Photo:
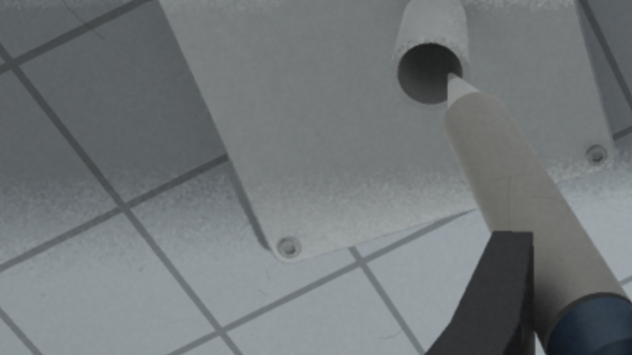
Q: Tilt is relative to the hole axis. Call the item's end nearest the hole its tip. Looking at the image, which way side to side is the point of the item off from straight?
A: Left
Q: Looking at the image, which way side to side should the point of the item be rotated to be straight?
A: Right
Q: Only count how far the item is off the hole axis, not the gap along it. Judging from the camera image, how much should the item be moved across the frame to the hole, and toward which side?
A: 3.9 mm toward the left
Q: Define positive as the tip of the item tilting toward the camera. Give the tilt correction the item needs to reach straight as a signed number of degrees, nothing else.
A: -4
